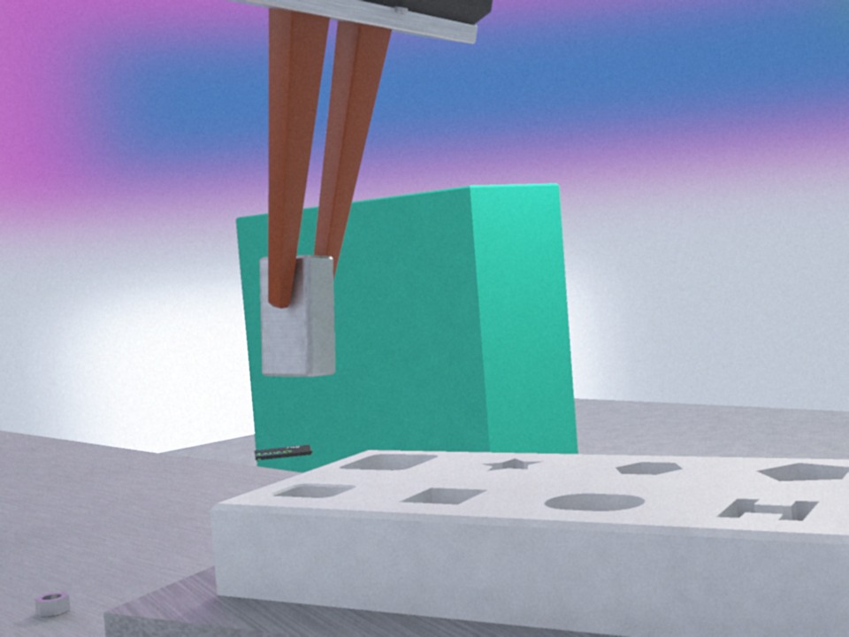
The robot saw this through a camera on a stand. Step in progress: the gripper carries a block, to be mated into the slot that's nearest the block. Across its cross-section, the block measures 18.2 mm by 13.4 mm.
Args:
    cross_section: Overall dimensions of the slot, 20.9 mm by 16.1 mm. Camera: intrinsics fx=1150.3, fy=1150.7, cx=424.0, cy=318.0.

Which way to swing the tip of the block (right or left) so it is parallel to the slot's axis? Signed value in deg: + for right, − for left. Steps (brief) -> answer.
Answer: Tip at (299, 375)
30 mm back along its center line: (296, 271)
If it were straight, that would be at (290, 271)
The difference has a component of 6.4 px right
At about 3.49 px/mm, that's 6.4 / 3.49 = 1.8 mm
Its rear end leans asin(1.8 / 30) = 3° that way, so its tip points left
Final answer: 3
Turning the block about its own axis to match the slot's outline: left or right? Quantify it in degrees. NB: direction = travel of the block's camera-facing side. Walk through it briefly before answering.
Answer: Across its tip, its midline runs from (276, 374) to (322, 375)
Matched to the slot, that would run from (275, 374) to (322, 375)
So it's rolled about 1° left
Final answer: 1 degree right
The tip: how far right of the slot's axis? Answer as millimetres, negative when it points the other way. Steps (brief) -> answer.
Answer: Tip at (299, 375), slot at (313, 490)
Gap along the axis ≈ 33.7 mm
Pushed straight in, it lands at (308, 490)
Its miss has a component of 4.2 px left
Scale that way ≈ 3.47 px/mm
Offset = 4.2 / 3.47 = 1.2 mm
Final answer: -1.2
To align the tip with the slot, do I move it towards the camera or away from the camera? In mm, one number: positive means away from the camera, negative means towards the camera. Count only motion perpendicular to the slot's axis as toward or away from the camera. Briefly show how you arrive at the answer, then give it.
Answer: Tip at (299, 375), slot at (313, 490)
Gap along the axis ≈ 33.7 mm
Pushed straight in, it lands at (308, 490)
Its miss has a component of 0.7 px away from the camera
Scale that way ≈ 0.67 px/mm
Offset = 0.7 / 0.67 = 1.0 mm
Final answer: -1.0
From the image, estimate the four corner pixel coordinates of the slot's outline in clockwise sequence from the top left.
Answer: (267, 495), (299, 483), (358, 485), (327, 497)
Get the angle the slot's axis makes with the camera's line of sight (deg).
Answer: 79
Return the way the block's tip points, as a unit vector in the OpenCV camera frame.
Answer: [0.02, 1.00, 0.01]
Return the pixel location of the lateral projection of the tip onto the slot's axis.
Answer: (303, 374)
